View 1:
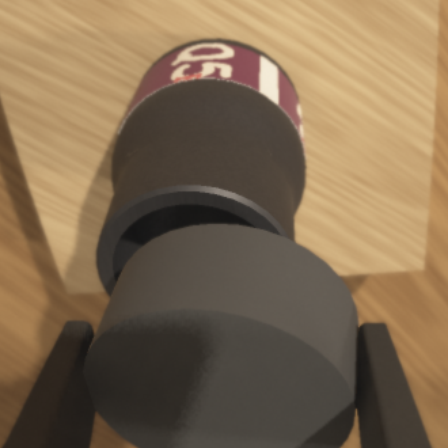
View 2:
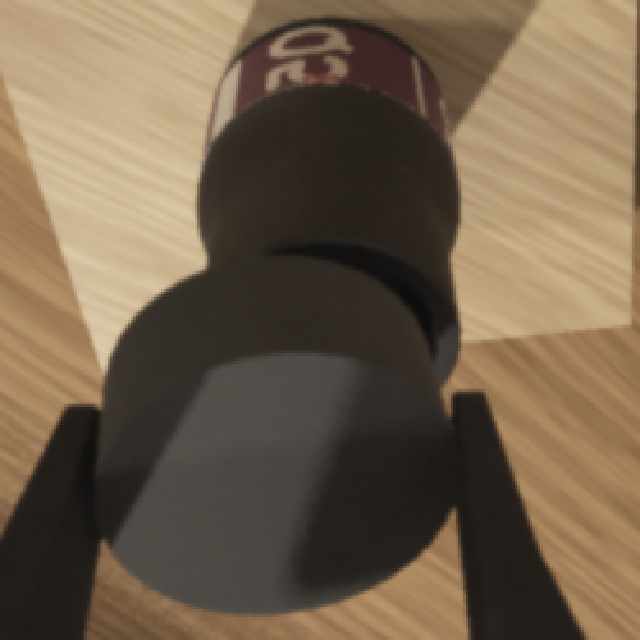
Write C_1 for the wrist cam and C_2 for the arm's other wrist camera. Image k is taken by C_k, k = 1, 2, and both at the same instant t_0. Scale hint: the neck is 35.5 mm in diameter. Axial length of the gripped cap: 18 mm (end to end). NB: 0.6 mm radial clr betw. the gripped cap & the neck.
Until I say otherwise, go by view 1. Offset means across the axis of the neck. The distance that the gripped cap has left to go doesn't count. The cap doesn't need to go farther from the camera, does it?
No, it doesn't.
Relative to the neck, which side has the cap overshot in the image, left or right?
Right
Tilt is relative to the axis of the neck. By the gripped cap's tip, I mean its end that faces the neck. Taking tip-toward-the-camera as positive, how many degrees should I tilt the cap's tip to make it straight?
-2 degrees
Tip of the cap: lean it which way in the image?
Left
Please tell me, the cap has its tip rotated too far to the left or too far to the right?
Too far to the right.
